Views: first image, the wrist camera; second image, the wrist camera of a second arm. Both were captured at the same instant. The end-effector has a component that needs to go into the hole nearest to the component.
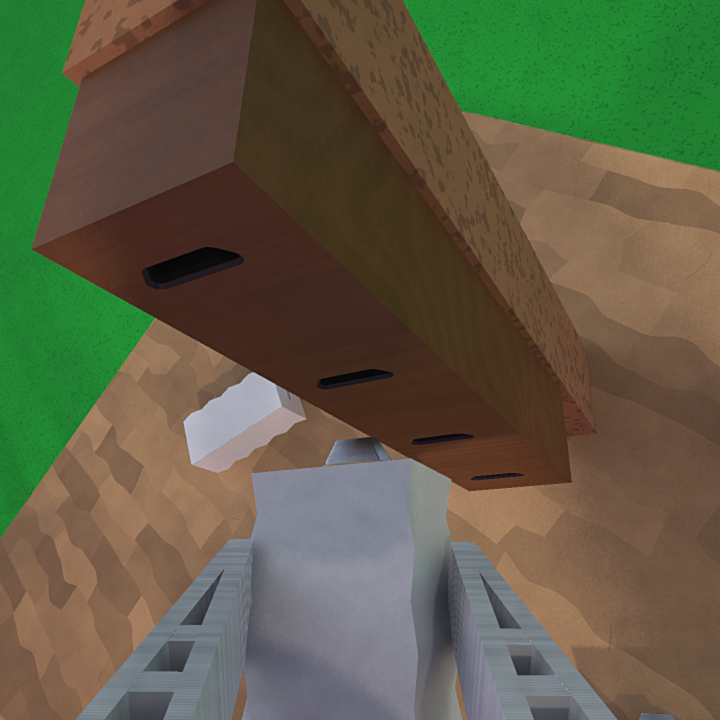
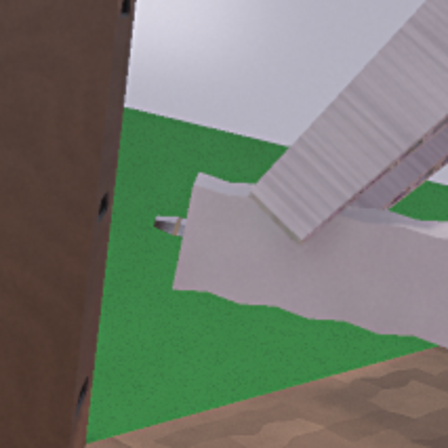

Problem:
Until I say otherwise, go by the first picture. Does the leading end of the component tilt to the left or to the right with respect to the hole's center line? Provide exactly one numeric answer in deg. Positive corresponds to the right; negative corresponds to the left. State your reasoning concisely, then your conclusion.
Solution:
Leading end at [354, 439]
30 mm back along its center line: [354, 618]
If it were straight, that would be at [348, 618]
The difference has a component of 5.8 px to the right
At about 6.13 px/mm, that's 5.8 / 6.13 = 0.9 mm
Its back end leans asin(0.9 / 30) = 2° that way, so its leading end points to the left
So: -2

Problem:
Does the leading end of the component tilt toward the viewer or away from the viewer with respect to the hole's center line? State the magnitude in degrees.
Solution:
Toward, 3°

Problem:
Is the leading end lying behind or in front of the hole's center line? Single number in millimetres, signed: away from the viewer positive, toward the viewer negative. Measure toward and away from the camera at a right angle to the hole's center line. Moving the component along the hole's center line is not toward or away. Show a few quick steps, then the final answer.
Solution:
The first picture: leading end at [354, 439], hole at [351, 378]
The second picture: leading end at [155, 221], hole at [103, 206]
Let g be the gap along the axis, d the offset away from the first picture's camera, and s the offset to the right in the first picture
s ≈ 0.9 mm
In the first picture it looks 11.0 mm out along the axis: 0.93 g + 0.38 d = 11.0
In the second picture it looks 1.6 mm across the axis (down is positive): 0.95 d + 0.32 s = 1.6
Solving: g = 11.3 mm, d = 1.4 mm
So: 1.4
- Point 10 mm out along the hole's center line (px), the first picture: [349, 430]
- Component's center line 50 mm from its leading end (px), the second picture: [394, 270]
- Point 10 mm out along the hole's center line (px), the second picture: [150, 212]
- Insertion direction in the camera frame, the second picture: [-0.98, -0.13, 0.15]
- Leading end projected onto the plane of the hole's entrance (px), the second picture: [102, 213]
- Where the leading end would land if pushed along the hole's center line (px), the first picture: [356, 381]

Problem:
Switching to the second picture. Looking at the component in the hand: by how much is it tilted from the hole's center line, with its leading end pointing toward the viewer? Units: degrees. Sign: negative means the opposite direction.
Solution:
1
